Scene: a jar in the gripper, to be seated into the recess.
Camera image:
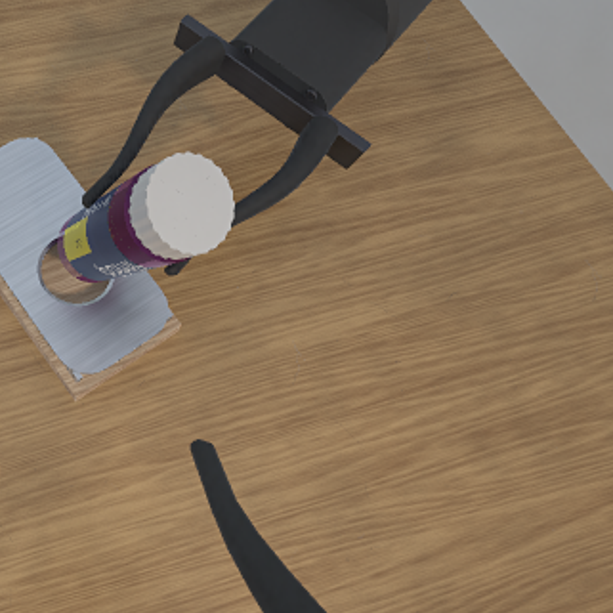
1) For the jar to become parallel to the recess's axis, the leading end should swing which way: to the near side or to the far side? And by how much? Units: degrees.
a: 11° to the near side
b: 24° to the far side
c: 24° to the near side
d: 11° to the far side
a
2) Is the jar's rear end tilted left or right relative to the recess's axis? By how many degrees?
19° right
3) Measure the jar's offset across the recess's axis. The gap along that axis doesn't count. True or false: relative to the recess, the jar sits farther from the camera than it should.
True
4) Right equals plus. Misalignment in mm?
4.3 mm
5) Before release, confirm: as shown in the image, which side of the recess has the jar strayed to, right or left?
Right
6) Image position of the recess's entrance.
[76, 269]
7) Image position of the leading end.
[89, 247]
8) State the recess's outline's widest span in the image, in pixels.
71
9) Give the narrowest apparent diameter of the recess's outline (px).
65
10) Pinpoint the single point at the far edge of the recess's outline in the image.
[83, 237]
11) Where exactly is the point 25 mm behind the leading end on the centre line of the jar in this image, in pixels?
[110, 238]
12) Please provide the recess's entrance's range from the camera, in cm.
26.6 cm
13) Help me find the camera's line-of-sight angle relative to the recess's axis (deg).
23
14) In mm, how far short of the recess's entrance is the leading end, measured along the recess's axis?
Can't tell exactly at this size: probably 5 to 32 mm. A closer look would help.
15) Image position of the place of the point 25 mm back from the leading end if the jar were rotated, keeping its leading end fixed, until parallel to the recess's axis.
[95, 224]
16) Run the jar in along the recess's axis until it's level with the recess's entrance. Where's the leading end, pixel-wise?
[86, 259]
